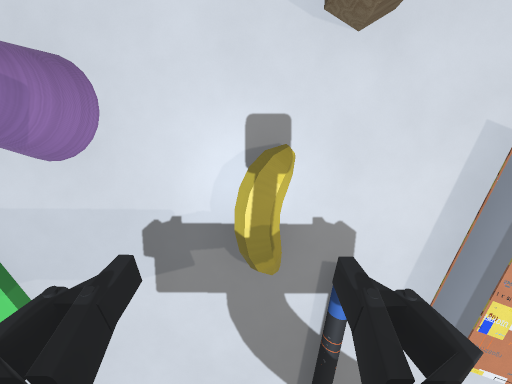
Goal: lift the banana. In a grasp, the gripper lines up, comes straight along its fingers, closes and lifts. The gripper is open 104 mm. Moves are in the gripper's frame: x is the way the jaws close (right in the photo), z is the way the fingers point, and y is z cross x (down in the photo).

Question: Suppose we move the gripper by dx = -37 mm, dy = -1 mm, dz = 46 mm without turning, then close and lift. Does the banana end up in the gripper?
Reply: No.
